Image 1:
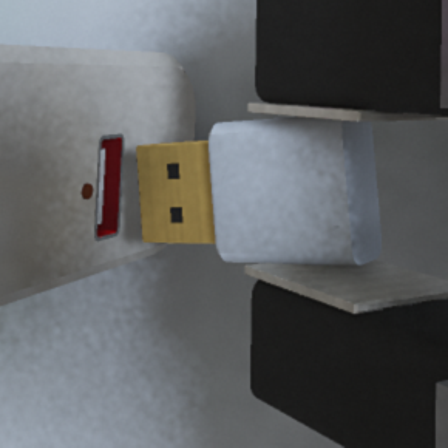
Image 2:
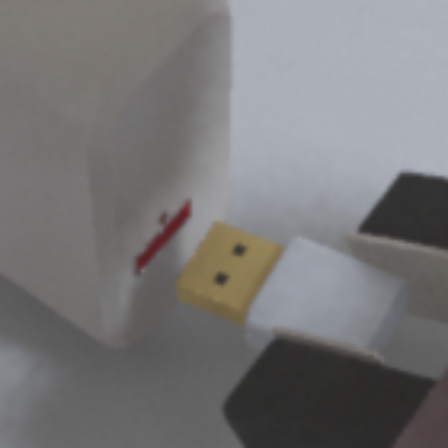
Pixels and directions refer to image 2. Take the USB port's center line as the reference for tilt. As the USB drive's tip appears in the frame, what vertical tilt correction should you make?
Tip tilted up

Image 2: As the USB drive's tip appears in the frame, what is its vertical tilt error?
Tip tilted down

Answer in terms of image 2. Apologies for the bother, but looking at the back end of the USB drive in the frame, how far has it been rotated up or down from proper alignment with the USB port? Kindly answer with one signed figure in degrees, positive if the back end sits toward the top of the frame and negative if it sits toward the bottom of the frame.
+11°

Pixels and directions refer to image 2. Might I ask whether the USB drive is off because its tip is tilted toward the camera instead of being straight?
No

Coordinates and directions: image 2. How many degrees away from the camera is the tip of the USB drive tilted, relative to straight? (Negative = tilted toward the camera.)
3°
